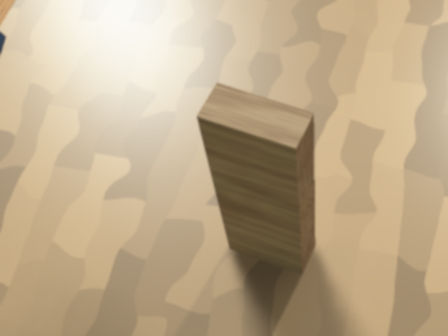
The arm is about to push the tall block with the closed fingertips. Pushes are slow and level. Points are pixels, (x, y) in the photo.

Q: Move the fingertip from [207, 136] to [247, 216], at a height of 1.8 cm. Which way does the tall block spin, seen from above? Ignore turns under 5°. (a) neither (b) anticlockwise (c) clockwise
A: b
